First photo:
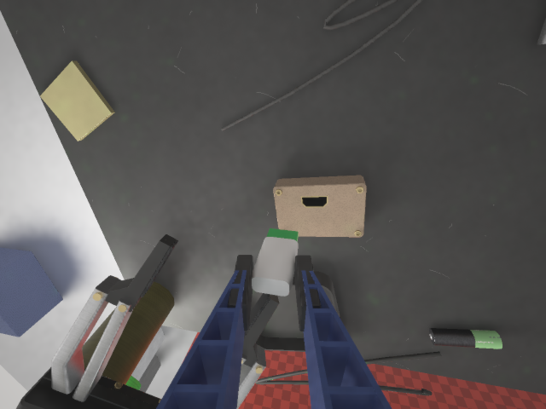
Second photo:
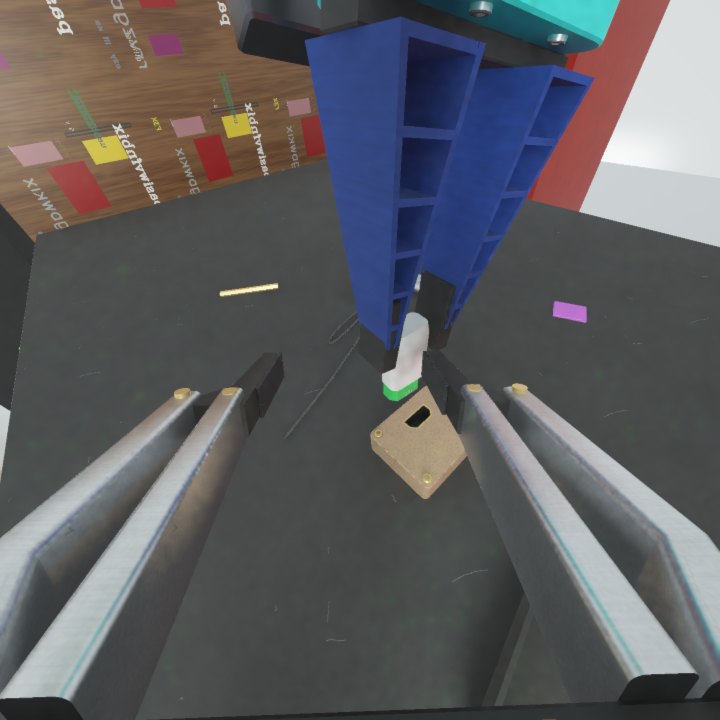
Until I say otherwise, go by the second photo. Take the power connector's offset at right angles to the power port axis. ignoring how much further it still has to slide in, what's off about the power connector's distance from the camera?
it's too close
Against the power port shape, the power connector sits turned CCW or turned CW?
CW
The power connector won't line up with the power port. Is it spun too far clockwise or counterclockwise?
It's spun 7.2° too far clockwise.
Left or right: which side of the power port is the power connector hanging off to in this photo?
left
